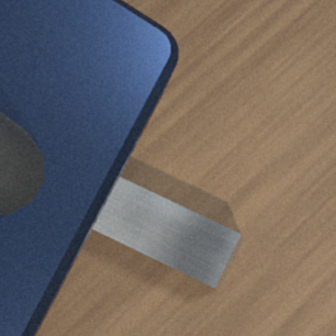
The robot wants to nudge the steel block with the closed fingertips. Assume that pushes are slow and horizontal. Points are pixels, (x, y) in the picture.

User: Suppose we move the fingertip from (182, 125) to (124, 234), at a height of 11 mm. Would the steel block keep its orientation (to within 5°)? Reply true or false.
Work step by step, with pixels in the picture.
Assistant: In the picture, it goes mostly down.
The center of mass is at (167, 233).
The push's line passes left of the center of mass.
Pushing down, left of the center of mass, turns it counterclockwise.
Answer: false
